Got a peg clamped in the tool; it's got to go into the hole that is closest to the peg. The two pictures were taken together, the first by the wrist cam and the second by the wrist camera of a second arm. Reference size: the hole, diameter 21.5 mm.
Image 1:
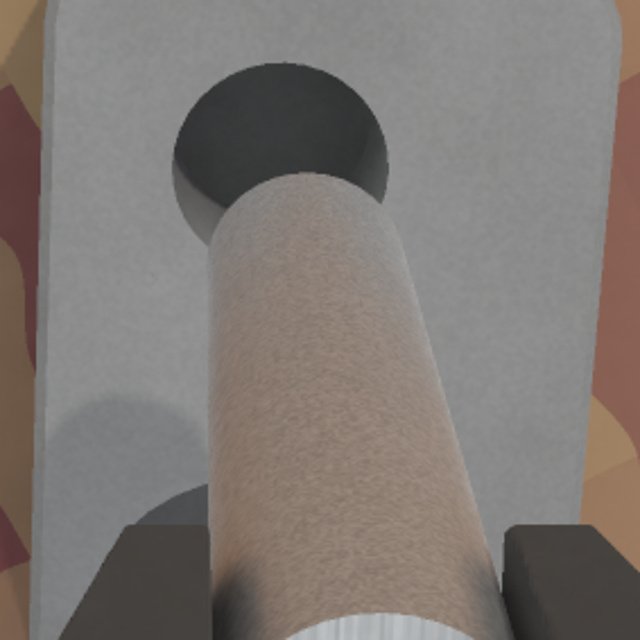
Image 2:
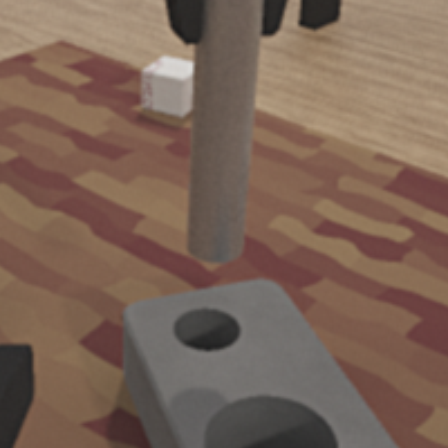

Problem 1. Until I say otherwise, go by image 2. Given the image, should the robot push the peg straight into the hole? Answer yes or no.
Yes. It's lined up and straight, so guide it straight in.
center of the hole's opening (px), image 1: (280, 169)
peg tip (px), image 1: (305, 268)
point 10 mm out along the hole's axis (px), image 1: (284, 194)
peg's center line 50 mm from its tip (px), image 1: (340, 509)
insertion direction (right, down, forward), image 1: [0.00, -0.25, 0.97]
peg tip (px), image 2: (214, 246)
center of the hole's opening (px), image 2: (207, 329)
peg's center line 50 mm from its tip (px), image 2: (224, 92)
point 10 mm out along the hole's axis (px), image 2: (208, 303)
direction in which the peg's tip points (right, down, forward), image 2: [-0.04, 0.83, 0.56]
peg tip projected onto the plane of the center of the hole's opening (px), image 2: (210, 330)
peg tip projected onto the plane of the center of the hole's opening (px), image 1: (288, 178)
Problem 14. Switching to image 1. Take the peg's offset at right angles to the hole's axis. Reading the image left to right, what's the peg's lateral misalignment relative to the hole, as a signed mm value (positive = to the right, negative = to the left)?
+0.8 mm
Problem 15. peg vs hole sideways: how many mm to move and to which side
0.8 mm, left
